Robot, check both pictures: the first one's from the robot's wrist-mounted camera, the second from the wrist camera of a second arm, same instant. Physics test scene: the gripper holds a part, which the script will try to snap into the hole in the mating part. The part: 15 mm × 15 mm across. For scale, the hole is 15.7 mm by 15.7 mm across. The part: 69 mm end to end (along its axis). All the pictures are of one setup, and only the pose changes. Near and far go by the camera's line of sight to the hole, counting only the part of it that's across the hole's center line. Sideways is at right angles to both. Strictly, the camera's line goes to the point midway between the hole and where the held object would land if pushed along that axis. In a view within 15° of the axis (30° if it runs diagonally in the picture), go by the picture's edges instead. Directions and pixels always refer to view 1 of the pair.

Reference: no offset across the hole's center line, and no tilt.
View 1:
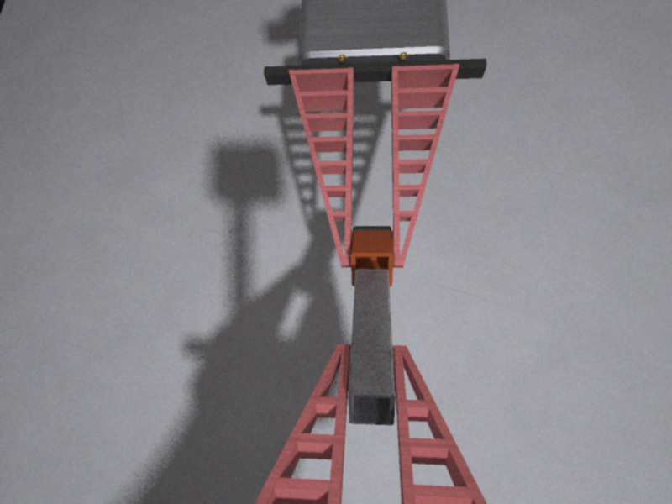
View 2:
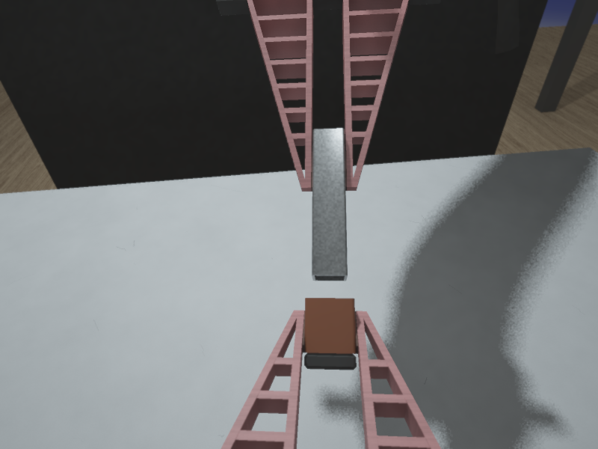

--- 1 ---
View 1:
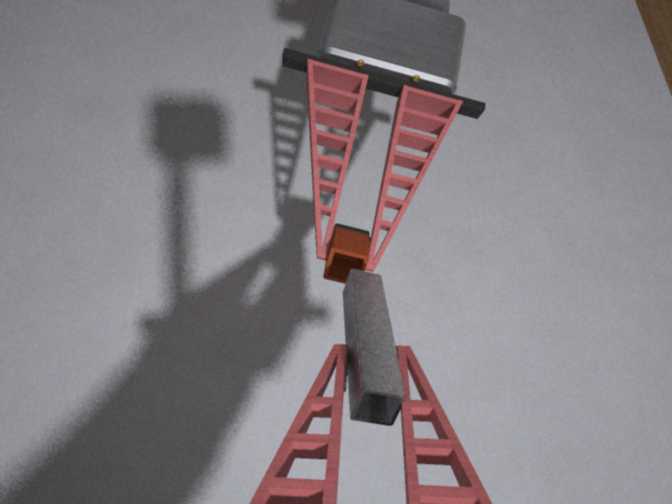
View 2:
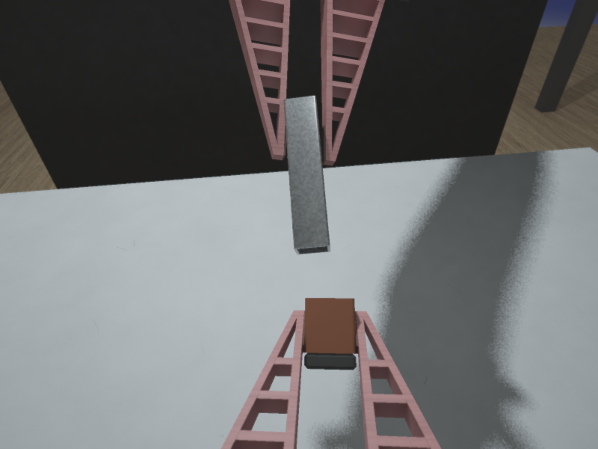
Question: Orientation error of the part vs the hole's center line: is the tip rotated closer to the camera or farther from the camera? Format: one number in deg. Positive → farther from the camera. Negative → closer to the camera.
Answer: +2
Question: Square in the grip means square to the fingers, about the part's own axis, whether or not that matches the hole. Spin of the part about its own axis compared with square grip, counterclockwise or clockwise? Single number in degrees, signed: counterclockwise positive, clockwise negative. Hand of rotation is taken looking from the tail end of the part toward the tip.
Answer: -17

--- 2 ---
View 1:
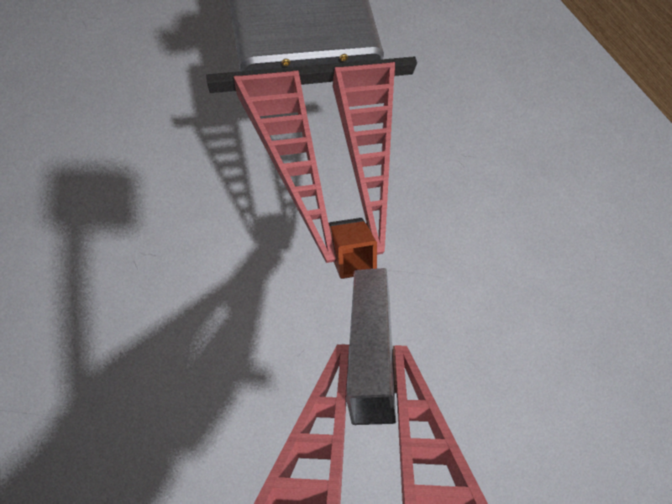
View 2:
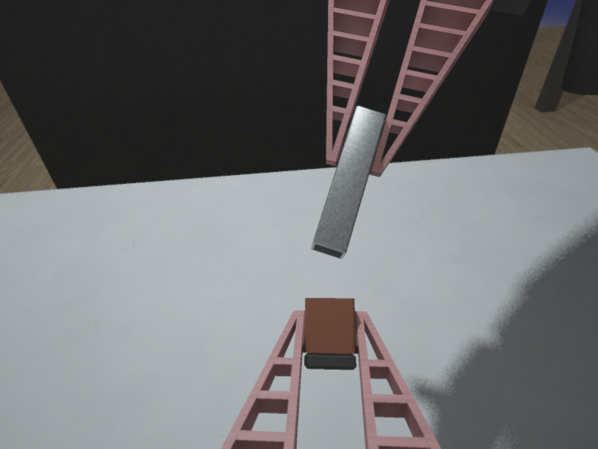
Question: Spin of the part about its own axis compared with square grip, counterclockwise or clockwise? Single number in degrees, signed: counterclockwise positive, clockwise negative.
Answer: +7

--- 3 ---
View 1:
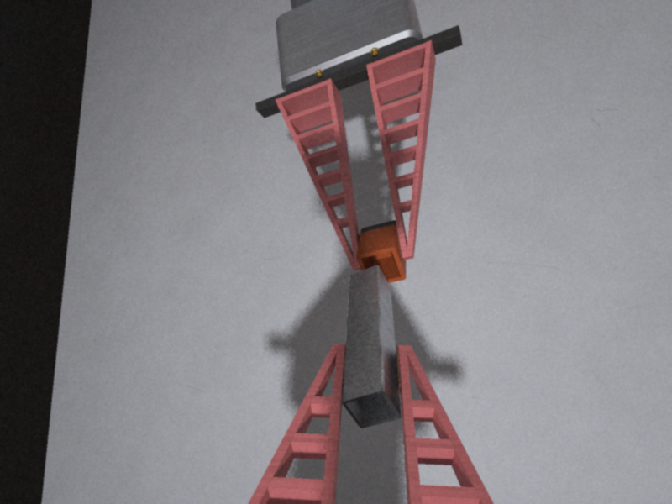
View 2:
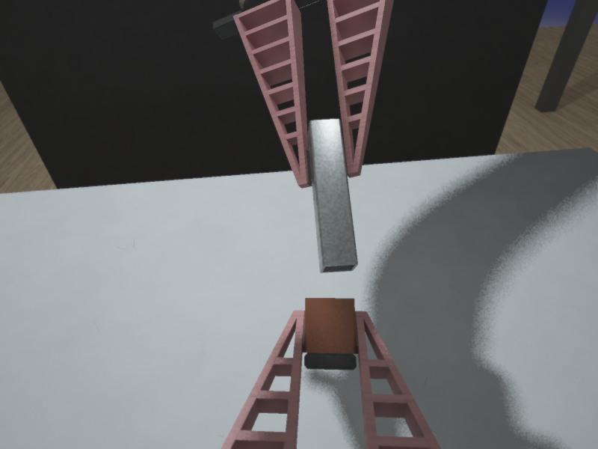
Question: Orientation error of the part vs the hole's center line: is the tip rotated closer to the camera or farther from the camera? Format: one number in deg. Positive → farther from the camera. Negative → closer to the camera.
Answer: +2
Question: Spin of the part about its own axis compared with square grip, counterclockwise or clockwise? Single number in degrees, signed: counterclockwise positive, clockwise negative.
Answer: +25
